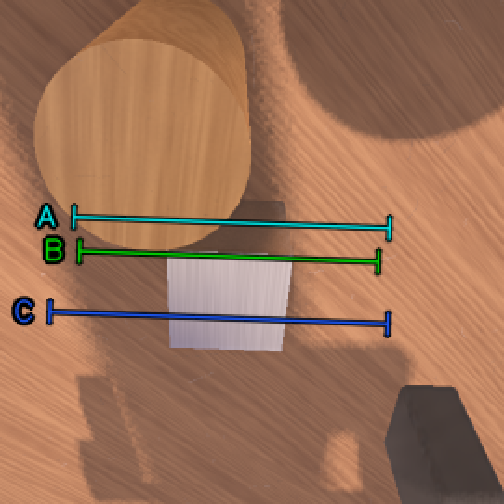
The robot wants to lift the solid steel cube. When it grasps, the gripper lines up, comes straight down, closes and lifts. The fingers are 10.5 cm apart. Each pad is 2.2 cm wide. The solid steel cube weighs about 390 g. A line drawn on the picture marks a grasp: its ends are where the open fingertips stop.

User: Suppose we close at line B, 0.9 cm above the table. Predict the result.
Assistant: It's held firmly, and lifts cleanly.
